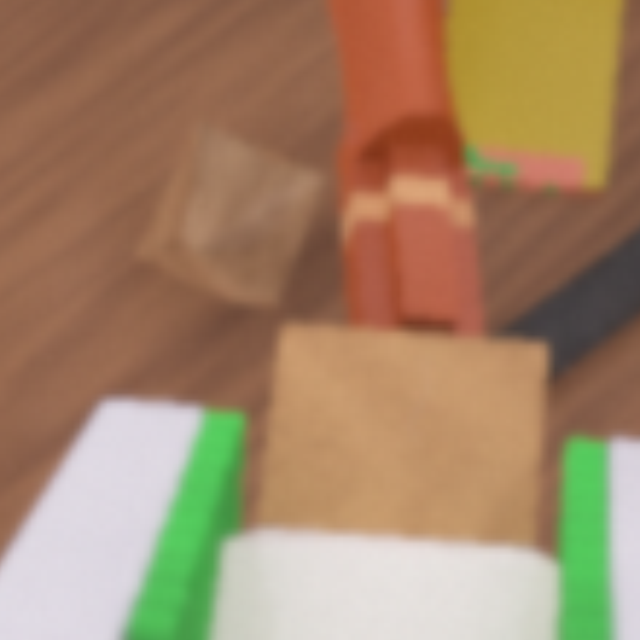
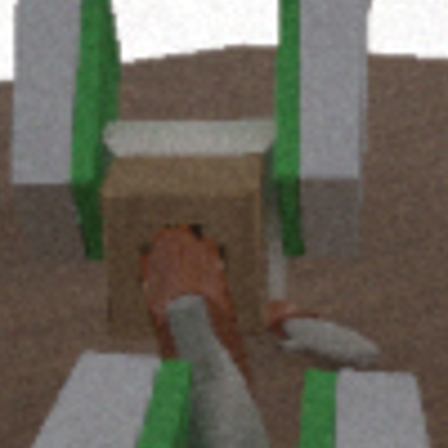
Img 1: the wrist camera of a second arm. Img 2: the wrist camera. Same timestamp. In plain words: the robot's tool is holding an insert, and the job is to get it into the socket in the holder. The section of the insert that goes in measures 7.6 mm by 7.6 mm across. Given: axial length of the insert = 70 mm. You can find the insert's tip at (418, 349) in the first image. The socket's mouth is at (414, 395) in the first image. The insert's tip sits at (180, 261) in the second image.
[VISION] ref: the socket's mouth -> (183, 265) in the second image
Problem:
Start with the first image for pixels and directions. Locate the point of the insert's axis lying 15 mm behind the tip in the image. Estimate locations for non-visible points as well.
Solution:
(401, 151)
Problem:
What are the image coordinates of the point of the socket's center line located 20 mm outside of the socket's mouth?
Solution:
(439, 132)
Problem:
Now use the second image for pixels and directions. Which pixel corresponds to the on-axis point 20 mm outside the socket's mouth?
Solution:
(166, 335)
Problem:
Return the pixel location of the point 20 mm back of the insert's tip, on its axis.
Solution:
(197, 330)
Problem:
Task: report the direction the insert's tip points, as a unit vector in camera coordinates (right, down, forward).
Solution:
[-0.20, -0.32, 0.93]
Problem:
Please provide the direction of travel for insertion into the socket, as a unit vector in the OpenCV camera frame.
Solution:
[-0.05, -0.32, 0.95]
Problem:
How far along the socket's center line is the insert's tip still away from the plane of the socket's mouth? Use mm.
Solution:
2.5 mm
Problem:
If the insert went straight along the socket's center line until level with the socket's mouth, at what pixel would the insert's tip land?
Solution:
(182, 253)
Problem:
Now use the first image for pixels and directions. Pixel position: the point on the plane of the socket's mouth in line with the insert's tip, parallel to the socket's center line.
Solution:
(414, 385)
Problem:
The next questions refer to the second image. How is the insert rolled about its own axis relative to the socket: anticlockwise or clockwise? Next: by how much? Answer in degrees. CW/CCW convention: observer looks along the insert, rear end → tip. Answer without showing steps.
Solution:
12° anticlockwise
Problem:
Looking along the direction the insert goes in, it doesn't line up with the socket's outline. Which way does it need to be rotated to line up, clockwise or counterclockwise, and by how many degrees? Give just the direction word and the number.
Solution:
clockwise 12
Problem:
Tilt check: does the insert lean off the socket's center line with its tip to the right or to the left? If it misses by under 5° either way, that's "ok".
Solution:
Left
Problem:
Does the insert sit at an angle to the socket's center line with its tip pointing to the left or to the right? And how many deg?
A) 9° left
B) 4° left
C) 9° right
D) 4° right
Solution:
A
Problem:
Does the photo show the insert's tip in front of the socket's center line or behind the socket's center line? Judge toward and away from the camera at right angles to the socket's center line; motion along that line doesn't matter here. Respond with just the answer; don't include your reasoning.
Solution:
In front
